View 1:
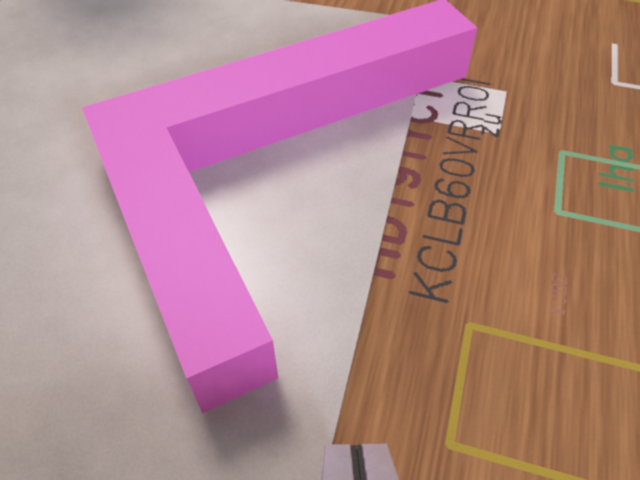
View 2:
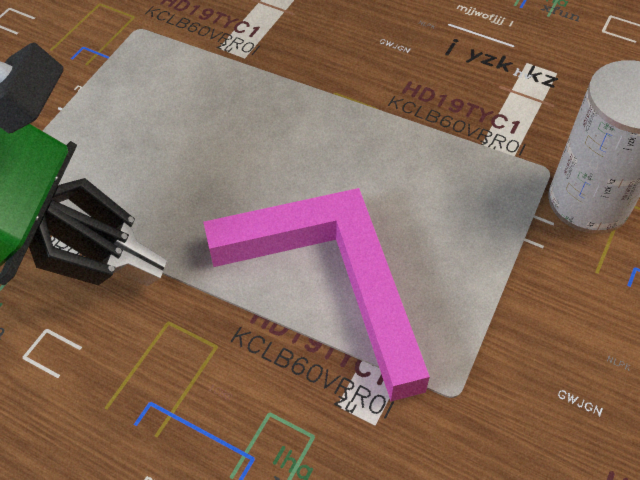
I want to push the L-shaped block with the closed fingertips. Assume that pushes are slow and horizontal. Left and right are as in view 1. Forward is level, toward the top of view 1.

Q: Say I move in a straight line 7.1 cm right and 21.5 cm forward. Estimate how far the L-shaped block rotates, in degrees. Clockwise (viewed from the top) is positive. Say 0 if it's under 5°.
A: 0

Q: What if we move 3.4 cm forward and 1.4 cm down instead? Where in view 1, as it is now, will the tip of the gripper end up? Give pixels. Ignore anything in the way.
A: (350, 378)

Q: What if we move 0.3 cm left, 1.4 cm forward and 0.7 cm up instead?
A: (342, 416)
